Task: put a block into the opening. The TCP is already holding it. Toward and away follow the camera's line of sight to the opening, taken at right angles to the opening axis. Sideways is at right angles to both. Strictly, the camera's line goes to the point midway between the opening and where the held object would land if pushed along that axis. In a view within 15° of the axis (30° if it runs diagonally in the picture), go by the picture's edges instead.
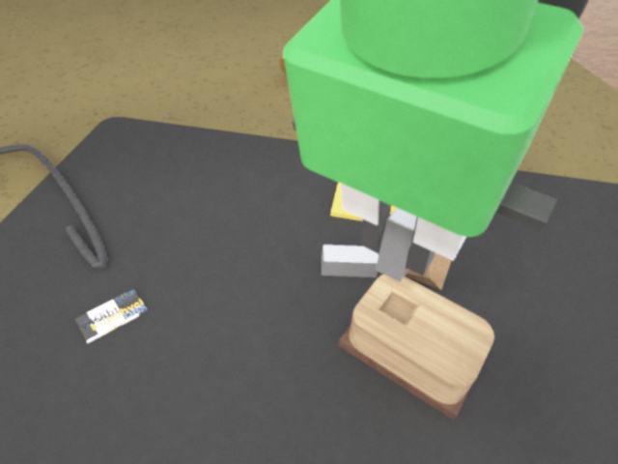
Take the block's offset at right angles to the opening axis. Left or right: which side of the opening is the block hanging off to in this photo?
left
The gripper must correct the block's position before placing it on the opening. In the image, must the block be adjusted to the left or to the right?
To the right
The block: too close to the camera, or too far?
Too far
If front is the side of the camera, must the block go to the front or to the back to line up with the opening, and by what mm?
To the front, 2 mm.
